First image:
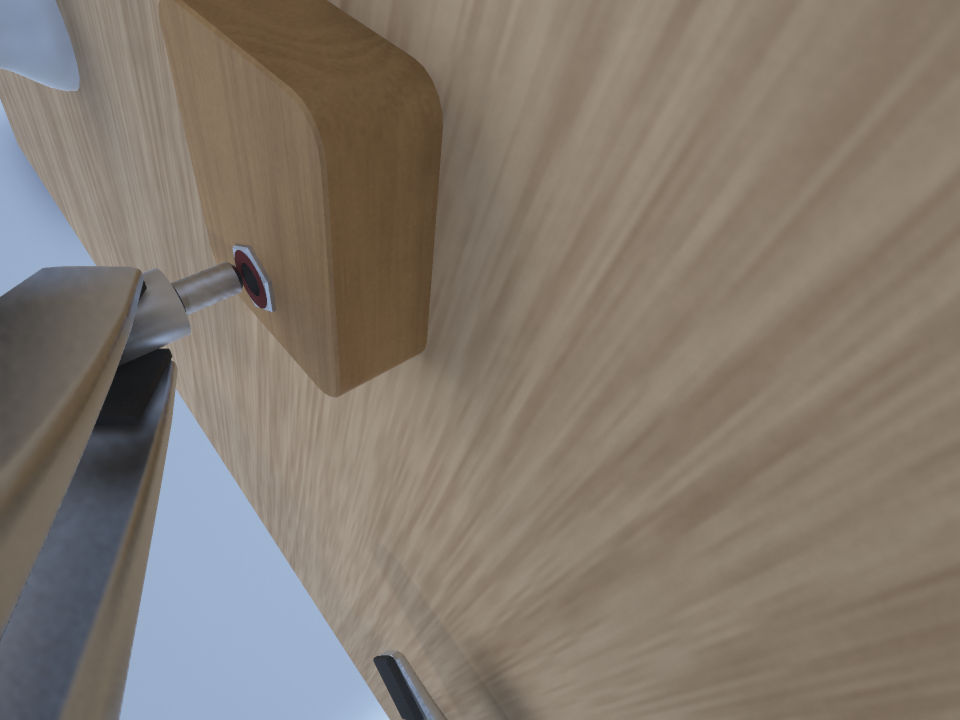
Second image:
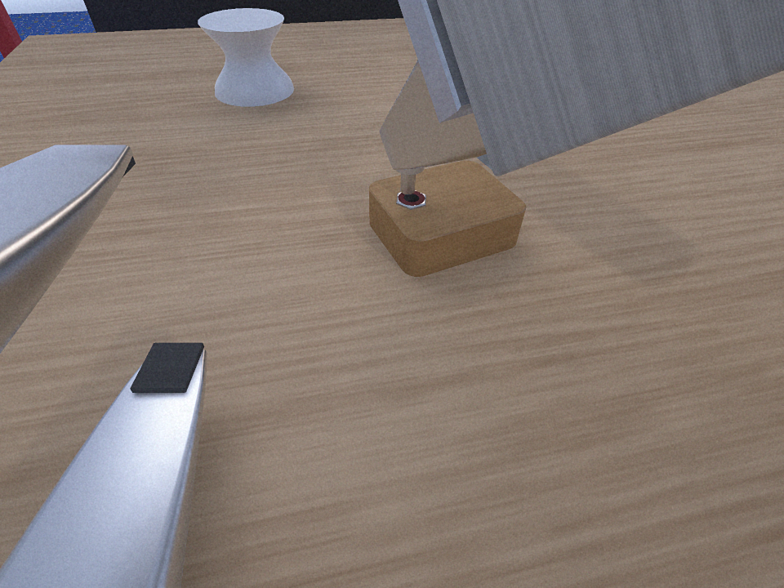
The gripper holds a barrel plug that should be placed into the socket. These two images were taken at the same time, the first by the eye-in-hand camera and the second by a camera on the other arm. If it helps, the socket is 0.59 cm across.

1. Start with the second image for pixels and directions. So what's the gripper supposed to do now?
Shift the barrel plug 1.7 mm right and 2.0 mm closer to the camera. Then push it straight in.
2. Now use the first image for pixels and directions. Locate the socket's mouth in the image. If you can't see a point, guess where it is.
[250, 279]
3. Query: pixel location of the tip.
[237, 275]
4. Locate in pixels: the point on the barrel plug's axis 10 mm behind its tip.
[178, 299]
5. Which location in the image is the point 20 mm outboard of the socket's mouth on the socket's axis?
[126, 329]
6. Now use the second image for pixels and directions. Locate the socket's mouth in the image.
[411, 197]
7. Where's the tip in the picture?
[407, 192]
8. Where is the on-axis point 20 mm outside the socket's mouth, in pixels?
[414, 148]
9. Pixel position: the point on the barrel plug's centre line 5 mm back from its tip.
[408, 180]
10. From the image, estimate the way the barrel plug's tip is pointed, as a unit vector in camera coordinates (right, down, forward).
[-0.02, 0.69, 0.72]
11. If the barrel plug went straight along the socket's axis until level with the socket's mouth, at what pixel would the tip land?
[407, 194]
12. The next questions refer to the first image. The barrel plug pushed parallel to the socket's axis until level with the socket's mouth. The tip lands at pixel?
[243, 273]
